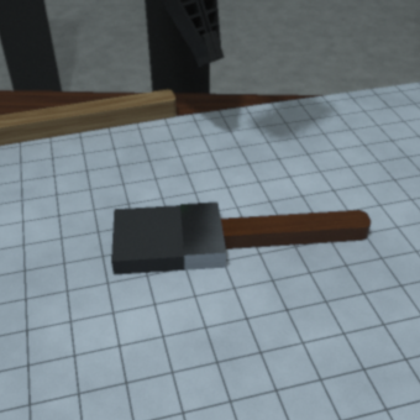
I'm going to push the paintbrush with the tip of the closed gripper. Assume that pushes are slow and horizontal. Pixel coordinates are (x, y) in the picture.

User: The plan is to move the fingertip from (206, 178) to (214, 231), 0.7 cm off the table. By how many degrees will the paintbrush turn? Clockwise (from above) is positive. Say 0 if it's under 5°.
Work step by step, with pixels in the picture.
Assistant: In the picture, it goes mostly down.
The center of mass is at (215, 234).
The push's line passes through the center of mass.
Pushing down, through the center of mass, slides it with almost no turn.
Answer: 0
